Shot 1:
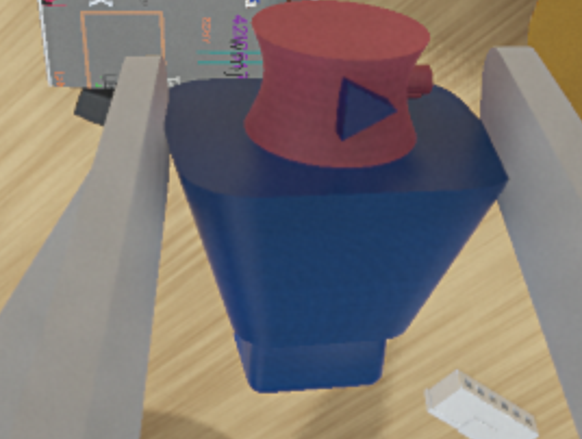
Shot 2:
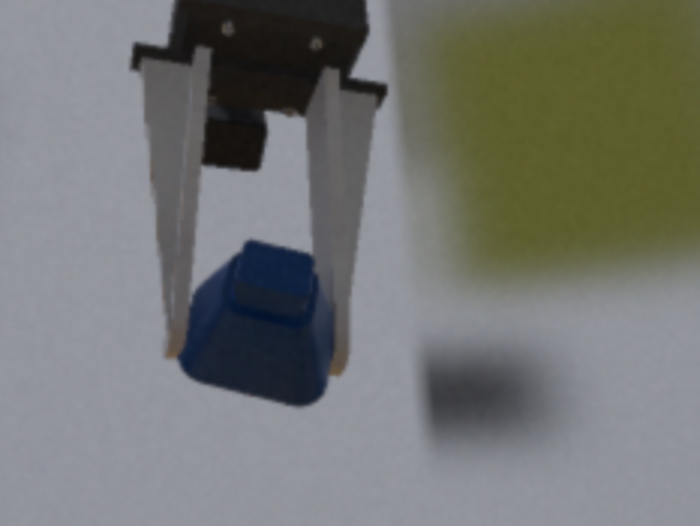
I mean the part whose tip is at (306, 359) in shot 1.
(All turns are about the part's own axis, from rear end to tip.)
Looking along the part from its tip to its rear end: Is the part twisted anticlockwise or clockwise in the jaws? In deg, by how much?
clockwise, 11.4°
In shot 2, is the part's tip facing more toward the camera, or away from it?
toward
